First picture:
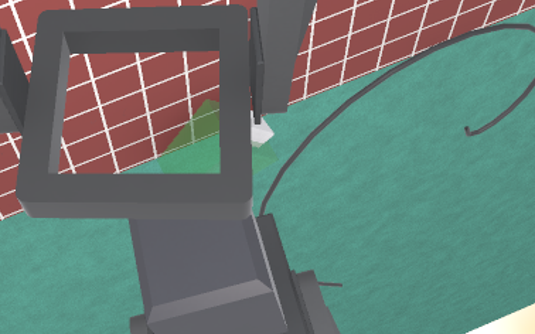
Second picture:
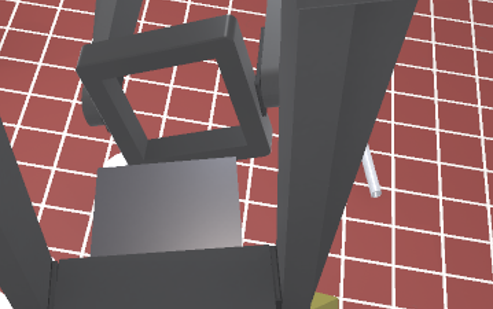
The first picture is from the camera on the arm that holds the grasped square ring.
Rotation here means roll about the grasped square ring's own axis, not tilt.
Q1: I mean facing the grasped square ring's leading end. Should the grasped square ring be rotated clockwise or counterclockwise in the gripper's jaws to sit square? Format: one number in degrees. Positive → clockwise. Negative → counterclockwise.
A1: 4.2

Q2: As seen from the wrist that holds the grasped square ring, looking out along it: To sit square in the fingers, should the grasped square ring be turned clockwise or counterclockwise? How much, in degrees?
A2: Counterclockwise, 4.2°

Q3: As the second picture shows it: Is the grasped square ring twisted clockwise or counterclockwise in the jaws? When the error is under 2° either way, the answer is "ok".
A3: Counterclockwise

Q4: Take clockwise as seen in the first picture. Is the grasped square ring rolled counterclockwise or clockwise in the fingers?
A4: Clockwise
